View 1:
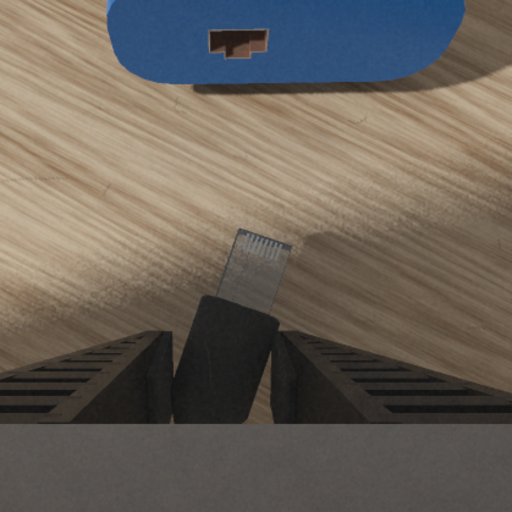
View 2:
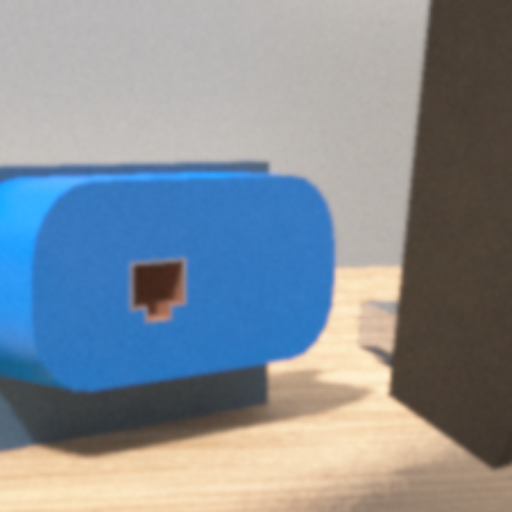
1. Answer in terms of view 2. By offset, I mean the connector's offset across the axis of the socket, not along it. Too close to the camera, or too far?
Too far.
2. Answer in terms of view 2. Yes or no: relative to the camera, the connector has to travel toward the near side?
Yes
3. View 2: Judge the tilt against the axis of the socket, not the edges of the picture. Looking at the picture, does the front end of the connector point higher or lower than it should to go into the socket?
higher
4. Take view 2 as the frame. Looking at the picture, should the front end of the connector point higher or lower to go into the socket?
lower
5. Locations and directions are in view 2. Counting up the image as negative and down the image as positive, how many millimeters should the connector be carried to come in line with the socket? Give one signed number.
-1.7 mm
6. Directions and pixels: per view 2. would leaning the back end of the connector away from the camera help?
yes
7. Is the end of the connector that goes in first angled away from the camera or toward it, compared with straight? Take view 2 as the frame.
away
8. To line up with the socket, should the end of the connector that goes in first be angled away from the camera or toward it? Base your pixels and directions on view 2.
toward
